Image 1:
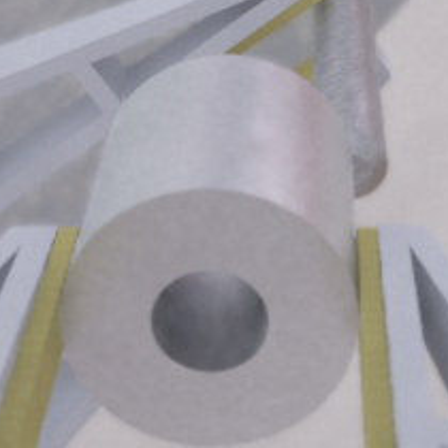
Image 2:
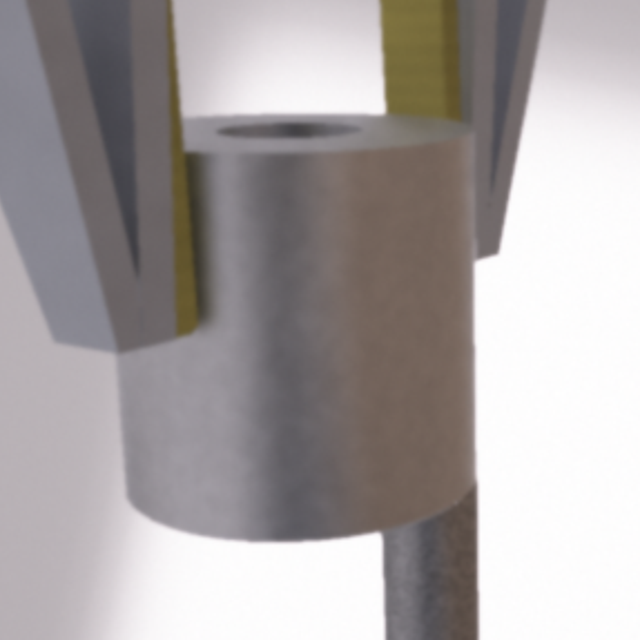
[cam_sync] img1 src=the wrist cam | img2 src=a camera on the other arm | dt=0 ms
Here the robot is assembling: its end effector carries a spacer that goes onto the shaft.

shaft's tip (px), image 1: [350, 174]
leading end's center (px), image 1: [228, 166]
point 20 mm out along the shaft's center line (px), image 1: [358, 321]
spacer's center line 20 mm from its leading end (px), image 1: [210, 314]
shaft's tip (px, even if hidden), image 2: [428, 452]
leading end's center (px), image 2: [304, 480]
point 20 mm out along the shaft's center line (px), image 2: [422, 143]
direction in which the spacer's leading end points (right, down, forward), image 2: [0.00, 0.96, 0.27]
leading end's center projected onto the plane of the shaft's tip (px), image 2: [305, 493]
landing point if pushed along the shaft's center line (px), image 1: [229, 161]
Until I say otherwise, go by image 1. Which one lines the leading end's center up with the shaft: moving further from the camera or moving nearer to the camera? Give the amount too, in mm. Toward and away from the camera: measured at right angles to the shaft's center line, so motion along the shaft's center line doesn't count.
further, 1 mm
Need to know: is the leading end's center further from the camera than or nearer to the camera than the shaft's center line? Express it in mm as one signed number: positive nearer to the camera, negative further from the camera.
1
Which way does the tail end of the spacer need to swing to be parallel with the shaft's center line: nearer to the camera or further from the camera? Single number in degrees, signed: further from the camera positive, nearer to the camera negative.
0
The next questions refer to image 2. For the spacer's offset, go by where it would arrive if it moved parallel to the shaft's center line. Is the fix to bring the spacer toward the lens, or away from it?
Away from the lens, 7 mm.
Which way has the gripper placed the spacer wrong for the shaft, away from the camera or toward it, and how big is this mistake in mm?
Toward the camera, 7 mm.
